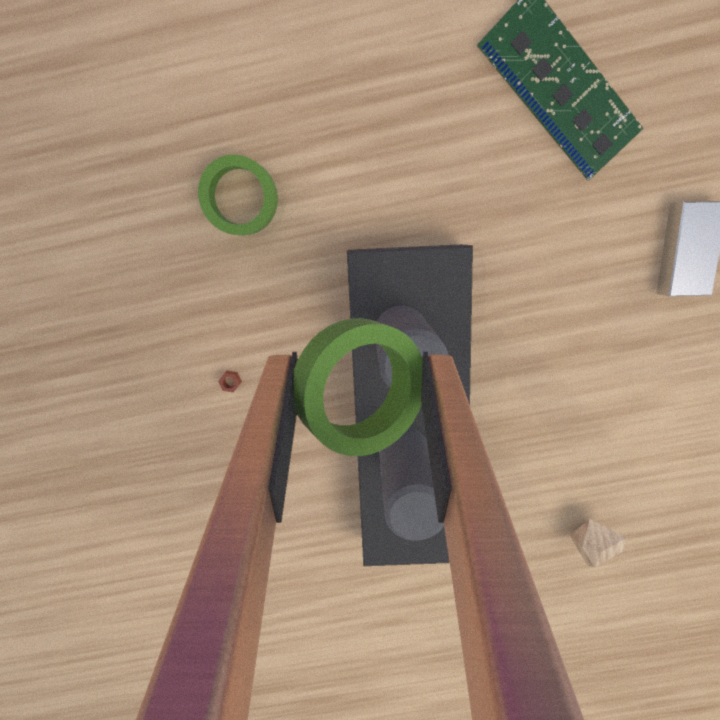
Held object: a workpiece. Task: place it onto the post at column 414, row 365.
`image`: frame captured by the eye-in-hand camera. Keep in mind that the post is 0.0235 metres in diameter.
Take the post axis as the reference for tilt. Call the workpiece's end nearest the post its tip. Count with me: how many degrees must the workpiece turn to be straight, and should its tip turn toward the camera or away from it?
6 degrees, away from the camera.

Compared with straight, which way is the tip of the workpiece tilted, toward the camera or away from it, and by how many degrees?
Toward the camera, 6°

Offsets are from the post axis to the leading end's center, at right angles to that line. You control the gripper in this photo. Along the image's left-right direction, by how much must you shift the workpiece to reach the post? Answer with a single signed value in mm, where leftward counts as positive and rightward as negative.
-19 mm

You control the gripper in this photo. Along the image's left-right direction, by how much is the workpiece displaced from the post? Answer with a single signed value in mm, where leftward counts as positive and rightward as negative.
+19 mm

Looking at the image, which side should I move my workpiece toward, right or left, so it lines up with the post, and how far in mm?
Right, 19 mm

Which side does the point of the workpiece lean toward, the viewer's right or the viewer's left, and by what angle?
The viewer's left, 27°

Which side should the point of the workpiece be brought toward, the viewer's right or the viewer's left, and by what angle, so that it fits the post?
The viewer's right, 27°

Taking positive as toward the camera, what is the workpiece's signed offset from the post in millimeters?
+8 mm

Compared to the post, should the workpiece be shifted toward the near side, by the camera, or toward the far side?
Toward the far side, 8 mm.

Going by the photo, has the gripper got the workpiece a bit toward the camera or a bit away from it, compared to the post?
A bit toward the camera, 8 mm.
